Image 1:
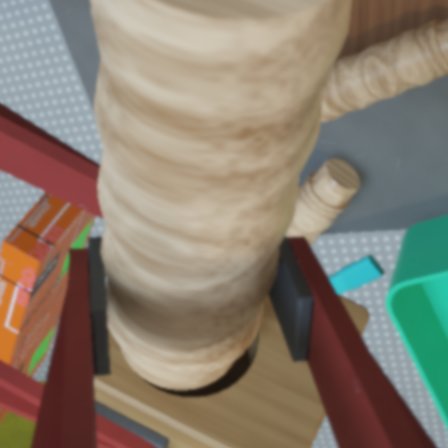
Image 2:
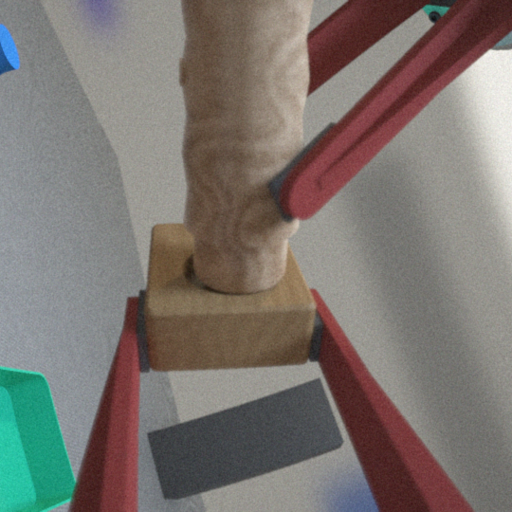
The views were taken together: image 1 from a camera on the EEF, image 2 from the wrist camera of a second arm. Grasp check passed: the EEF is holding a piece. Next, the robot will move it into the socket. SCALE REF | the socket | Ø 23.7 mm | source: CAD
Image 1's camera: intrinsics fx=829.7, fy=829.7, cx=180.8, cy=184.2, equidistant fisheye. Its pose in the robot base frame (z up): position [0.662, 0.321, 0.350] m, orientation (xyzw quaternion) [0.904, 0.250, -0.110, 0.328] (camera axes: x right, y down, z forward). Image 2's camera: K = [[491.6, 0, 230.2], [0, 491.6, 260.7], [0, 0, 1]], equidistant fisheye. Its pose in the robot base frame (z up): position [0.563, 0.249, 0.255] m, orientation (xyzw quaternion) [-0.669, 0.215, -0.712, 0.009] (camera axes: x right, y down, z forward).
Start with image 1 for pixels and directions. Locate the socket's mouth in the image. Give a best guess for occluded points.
(190, 333)
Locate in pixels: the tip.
(179, 334)
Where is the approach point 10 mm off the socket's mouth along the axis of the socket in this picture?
(194, 307)
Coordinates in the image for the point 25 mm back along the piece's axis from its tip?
(188, 262)
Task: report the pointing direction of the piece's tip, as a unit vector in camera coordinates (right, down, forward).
[-0.05, 0.58, 0.81]
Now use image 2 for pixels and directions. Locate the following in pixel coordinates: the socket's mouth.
(233, 268)
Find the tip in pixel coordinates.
(239, 270)
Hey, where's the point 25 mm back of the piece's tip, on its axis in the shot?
(242, 166)
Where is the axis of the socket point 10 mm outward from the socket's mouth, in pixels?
(234, 229)
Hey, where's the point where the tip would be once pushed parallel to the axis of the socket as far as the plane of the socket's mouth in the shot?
(239, 271)
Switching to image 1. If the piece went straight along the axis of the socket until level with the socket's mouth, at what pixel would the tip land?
(179, 335)
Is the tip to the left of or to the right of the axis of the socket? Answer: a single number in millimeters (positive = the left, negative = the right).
1.8
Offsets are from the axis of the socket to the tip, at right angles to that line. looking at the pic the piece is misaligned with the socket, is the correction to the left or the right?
to the right
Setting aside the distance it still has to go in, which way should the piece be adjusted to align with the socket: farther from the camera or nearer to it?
Farther
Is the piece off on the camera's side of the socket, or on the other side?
the camera's side
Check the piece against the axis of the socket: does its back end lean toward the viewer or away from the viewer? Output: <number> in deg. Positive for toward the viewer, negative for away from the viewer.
-0.7
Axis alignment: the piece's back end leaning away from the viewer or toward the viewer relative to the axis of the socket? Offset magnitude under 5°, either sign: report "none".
none
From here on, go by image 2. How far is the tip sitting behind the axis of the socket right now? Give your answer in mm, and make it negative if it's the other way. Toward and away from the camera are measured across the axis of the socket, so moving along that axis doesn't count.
-1.3
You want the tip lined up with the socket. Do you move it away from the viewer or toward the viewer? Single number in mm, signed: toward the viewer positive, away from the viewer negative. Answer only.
-1.3
